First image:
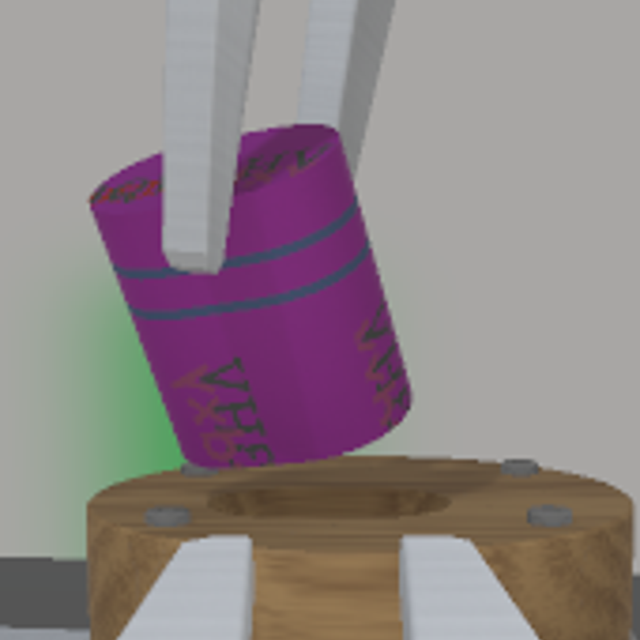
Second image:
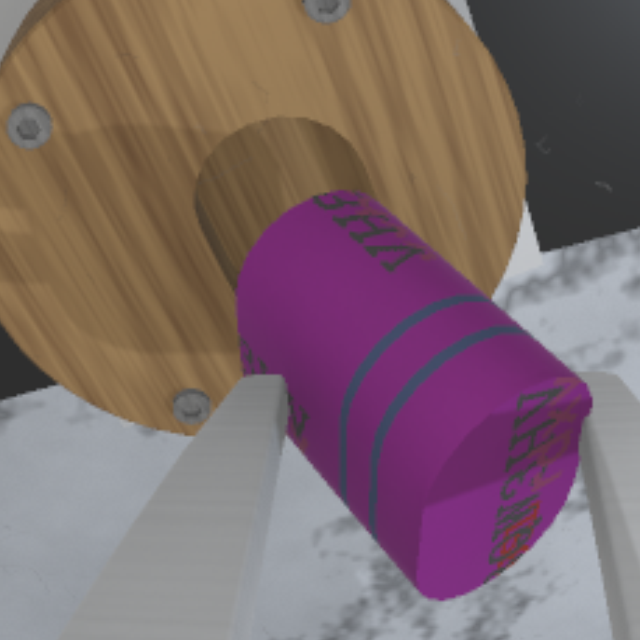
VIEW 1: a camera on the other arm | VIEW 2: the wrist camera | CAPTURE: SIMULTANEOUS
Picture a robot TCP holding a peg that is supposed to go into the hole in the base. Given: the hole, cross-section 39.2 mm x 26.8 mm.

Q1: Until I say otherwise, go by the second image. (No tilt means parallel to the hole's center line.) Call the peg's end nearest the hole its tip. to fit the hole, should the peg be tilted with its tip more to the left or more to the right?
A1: right

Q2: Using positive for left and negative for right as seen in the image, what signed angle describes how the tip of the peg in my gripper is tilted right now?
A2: 23°

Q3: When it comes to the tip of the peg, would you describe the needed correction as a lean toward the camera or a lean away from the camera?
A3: Away

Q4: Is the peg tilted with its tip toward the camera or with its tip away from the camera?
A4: It's tilted 12° with its tip toward the camera.

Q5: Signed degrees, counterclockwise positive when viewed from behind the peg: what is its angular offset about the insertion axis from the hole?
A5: -17

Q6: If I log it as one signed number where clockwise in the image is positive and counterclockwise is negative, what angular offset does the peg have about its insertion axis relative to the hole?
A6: 17°

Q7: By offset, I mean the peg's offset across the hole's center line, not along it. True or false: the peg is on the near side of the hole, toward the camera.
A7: False

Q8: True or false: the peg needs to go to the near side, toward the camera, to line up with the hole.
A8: True
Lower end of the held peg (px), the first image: (294, 420)
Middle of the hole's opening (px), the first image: (328, 502)
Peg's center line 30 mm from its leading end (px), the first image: (239, 249)
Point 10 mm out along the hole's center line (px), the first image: (328, 440)
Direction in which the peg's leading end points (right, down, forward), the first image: [0.27, 0.83, 0.49]
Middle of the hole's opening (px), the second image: (296, 230)
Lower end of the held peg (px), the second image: (316, 303)
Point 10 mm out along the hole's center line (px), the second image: (304, 263)
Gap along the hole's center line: 13.1 mm
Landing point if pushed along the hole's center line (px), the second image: (306, 258)
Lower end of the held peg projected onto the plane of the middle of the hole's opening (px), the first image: (295, 501)
